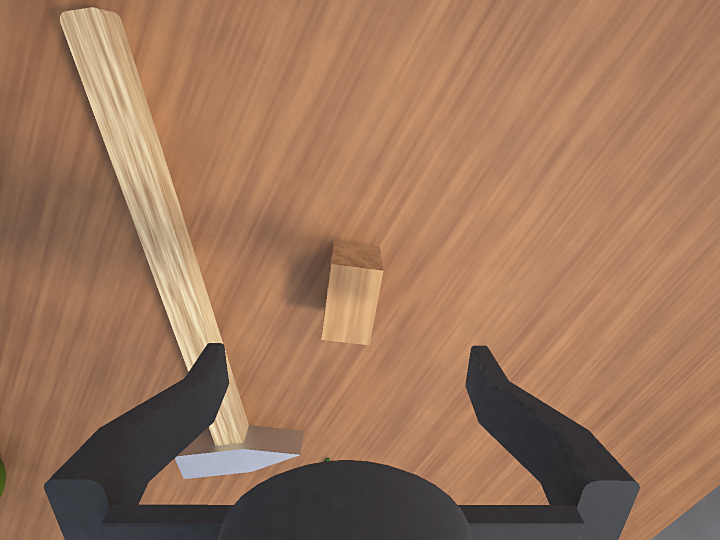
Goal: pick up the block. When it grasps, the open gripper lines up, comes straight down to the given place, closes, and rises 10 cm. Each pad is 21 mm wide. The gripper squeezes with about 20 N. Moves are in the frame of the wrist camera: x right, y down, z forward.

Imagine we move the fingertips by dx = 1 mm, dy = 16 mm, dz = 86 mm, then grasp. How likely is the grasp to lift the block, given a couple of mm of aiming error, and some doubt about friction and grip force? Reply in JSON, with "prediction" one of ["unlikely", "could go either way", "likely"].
{"prediction": "unlikely"}

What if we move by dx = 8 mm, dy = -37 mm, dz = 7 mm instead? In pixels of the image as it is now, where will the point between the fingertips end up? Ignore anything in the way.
(369, 272)

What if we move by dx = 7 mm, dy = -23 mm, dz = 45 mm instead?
(364, 300)

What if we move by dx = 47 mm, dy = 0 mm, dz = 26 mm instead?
(452, 353)

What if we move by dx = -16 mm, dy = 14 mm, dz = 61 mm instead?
(322, 366)

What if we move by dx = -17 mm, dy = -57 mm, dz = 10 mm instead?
(309, 225)

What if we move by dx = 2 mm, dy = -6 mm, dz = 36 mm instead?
(354, 336)

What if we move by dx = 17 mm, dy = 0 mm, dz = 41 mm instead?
(384, 347)

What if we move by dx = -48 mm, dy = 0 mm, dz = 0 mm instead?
(226, 366)
